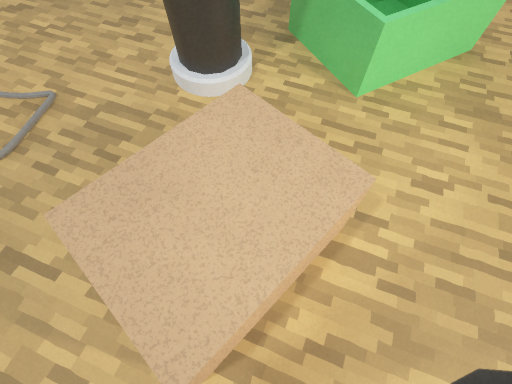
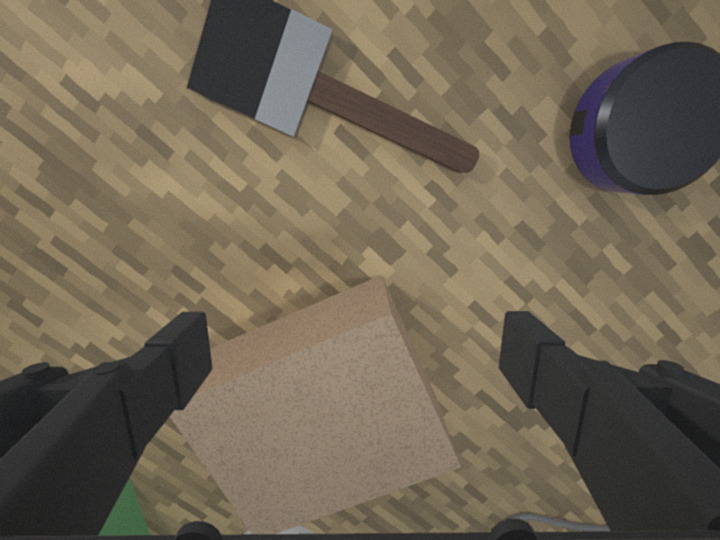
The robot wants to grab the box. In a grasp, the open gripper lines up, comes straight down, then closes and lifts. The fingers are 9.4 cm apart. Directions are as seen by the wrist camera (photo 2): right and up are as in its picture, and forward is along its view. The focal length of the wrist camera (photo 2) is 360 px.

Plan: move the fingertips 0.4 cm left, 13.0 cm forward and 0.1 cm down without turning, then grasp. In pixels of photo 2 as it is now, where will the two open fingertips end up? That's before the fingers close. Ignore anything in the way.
[283, 305] and [420, 304]

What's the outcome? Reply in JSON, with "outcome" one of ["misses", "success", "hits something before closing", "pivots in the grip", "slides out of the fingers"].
{"outcome": "slides out of the fingers"}

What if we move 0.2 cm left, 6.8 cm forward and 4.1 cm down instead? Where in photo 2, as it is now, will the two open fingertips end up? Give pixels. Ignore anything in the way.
[261, 396] and [445, 395]

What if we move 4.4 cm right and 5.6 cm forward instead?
[350, 318] and [546, 317]

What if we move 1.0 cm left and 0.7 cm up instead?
[178, 318] and [469, 318]

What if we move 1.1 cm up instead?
[210, 308] and [500, 307]
